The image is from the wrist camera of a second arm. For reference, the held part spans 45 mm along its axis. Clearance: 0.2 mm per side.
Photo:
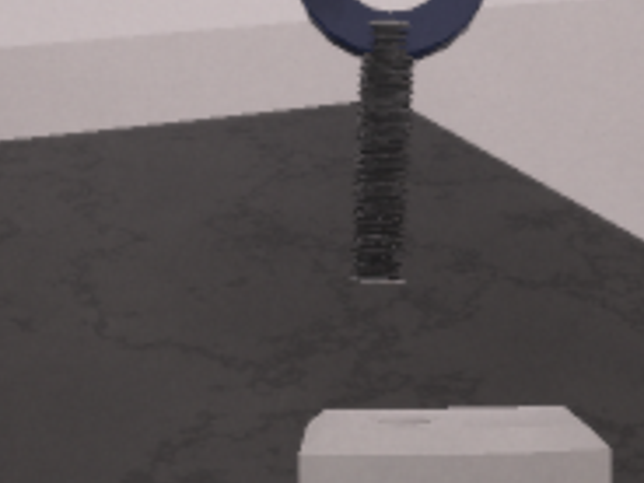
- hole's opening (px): [403, 418]
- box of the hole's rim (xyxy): [373, 413, 433, 423]
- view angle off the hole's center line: 79 degrees
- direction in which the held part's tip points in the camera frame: [-0.05, 0.97, -0.25]
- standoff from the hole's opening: 14.9 mm
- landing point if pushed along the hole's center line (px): [375, 425]
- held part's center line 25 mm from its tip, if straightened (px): [376, 42]

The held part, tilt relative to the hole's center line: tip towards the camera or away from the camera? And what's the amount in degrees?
towards, 4 degrees

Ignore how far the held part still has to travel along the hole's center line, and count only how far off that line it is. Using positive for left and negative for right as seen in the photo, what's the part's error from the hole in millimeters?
+3.0 mm

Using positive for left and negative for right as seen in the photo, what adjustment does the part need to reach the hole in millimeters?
-3.0 mm

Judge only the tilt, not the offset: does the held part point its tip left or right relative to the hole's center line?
left

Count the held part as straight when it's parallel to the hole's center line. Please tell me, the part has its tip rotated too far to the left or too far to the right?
Too far to the left.
